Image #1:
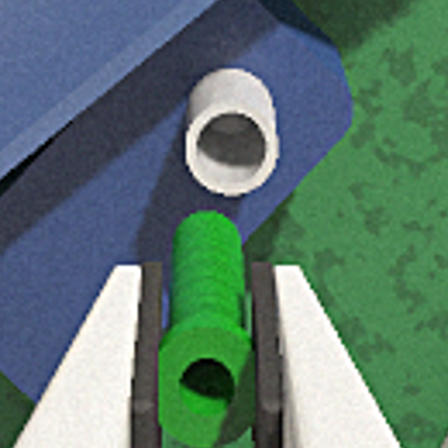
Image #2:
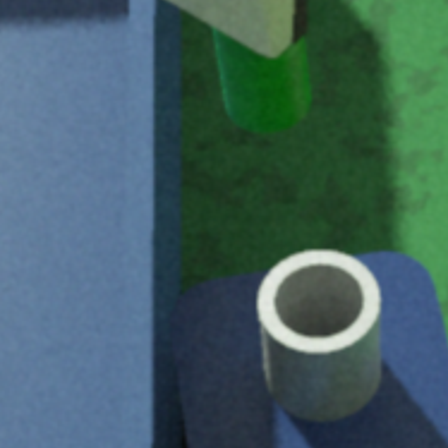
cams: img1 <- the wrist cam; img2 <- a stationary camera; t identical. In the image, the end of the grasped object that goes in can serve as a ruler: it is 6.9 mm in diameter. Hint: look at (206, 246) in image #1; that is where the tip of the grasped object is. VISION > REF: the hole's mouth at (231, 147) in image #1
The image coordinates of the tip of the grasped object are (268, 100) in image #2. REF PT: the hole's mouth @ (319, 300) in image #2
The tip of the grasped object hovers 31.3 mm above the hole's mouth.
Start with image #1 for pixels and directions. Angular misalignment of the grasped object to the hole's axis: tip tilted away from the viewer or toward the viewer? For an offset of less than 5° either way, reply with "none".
none
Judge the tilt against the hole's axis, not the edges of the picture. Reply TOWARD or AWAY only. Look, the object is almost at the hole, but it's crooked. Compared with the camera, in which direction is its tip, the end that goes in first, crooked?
AWAY
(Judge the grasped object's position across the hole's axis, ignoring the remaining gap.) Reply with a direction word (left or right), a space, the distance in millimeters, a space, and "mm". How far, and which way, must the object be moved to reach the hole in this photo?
right 2.9 mm
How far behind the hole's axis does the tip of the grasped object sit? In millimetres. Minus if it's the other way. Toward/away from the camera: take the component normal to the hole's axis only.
-1.6
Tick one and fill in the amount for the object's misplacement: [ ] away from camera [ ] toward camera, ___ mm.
Toward camera, 1.6 mm
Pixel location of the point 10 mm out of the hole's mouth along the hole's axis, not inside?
(232, 180)
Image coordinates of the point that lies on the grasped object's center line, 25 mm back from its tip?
(206, 361)
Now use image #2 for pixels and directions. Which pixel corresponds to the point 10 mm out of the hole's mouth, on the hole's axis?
(315, 237)
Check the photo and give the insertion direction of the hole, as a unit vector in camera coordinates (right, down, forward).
[-0.05, 0.62, 0.78]
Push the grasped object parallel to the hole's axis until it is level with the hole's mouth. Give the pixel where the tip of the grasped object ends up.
(285, 314)
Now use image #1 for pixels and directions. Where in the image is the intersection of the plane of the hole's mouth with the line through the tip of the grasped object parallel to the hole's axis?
(206, 134)
